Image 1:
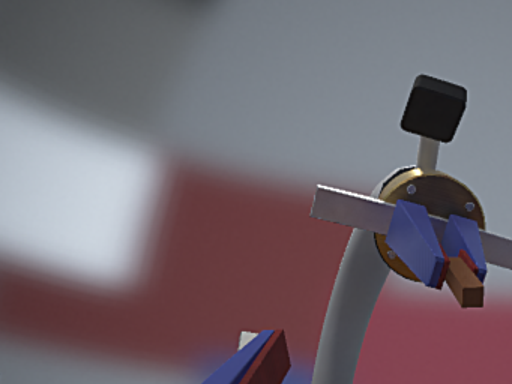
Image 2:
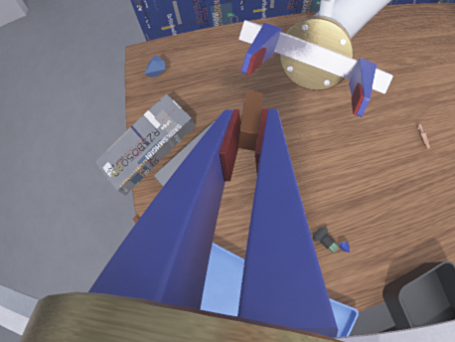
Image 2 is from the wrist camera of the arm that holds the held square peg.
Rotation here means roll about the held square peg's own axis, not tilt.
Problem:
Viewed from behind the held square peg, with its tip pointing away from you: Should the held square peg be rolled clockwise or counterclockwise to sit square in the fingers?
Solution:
Counterclockwise
